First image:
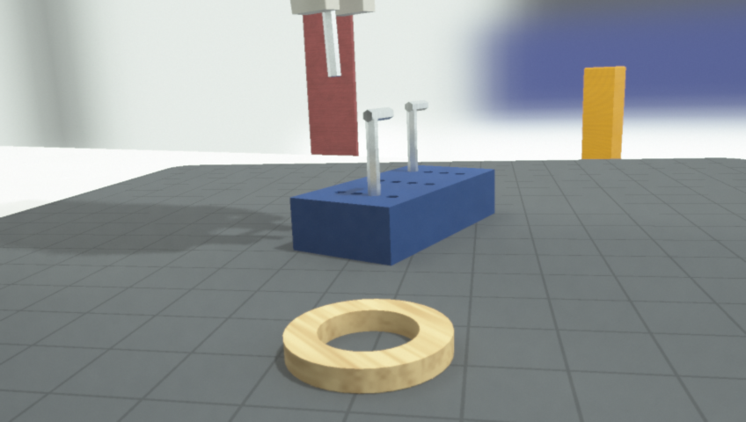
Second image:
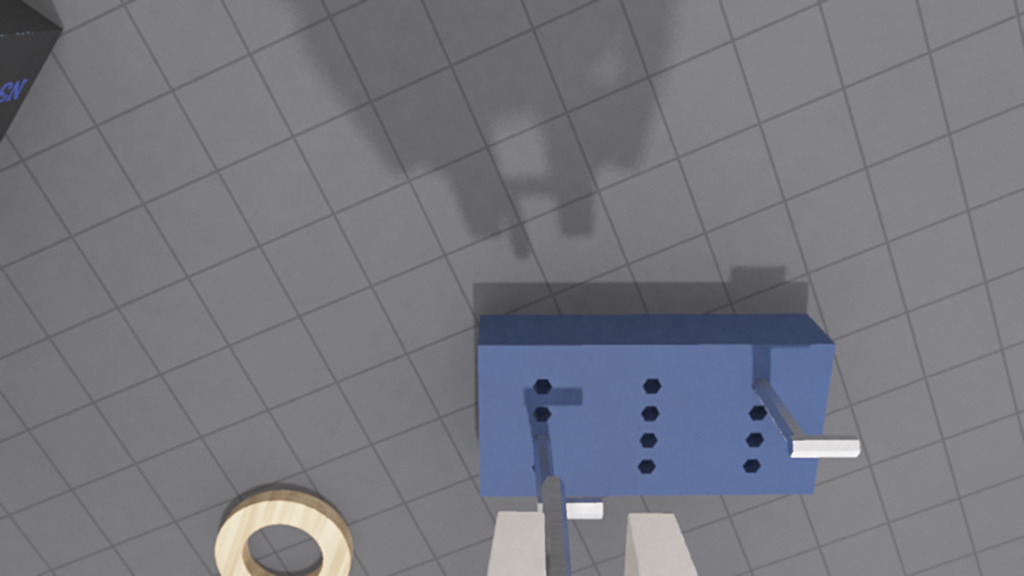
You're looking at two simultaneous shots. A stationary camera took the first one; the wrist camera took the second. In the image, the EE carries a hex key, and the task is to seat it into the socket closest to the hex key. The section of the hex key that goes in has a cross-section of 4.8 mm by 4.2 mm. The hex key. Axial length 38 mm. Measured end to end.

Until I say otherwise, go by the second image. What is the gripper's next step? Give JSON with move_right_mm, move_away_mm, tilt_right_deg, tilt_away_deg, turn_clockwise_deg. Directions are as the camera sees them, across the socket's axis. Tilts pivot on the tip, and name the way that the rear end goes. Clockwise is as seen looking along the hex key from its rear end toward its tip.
{"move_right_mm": -0.1, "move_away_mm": -0.1, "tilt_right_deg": 2, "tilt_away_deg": 2, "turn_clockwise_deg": 0}
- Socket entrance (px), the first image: (340, 192)
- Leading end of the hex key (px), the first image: (334, 76)
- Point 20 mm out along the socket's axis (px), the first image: (337, 141)
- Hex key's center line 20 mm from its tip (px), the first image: (329, 22)
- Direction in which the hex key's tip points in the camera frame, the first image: [0.08, 0.97, 0.23]
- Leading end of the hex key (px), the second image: (553, 484)
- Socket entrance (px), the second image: (542, 386)
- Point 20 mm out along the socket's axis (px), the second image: (546, 425)
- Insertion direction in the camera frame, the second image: [-0.01, -0.34, 0.94]
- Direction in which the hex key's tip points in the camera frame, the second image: [0.02, -0.32, 0.95]
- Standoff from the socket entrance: 44.7 mm
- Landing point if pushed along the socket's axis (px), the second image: (543, 387)
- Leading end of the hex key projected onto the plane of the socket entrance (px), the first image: (340, 192)
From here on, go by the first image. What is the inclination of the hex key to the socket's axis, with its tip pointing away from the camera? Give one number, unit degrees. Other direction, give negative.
1
